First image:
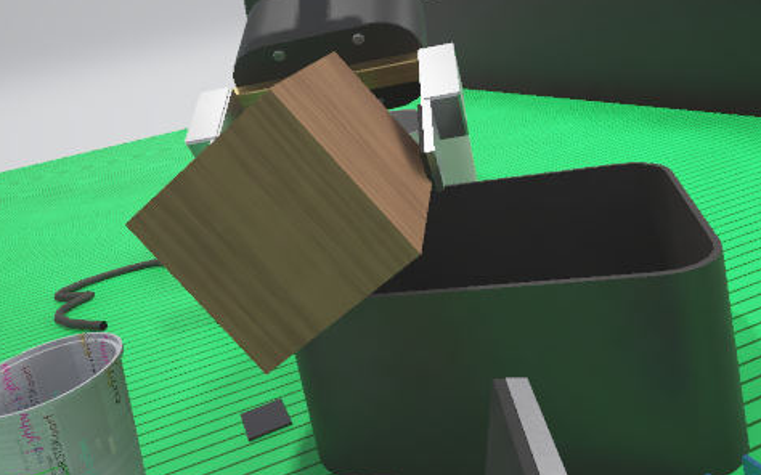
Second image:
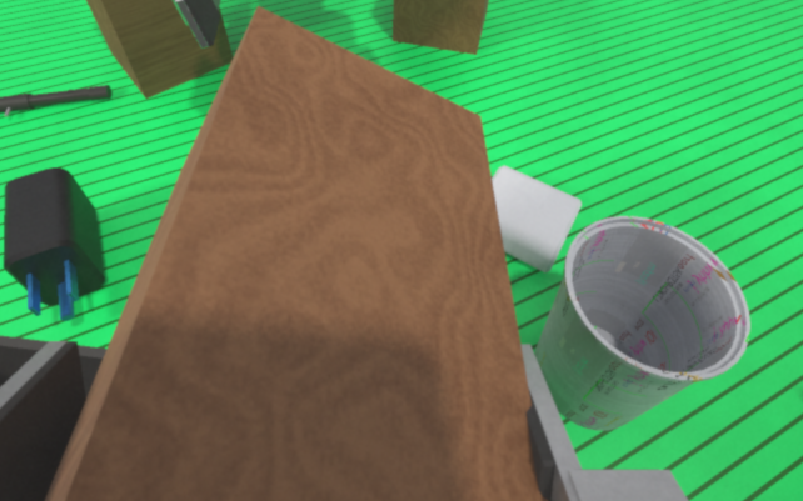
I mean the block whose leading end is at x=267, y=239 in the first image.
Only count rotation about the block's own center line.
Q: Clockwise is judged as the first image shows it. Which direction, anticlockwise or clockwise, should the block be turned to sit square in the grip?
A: Clockwise
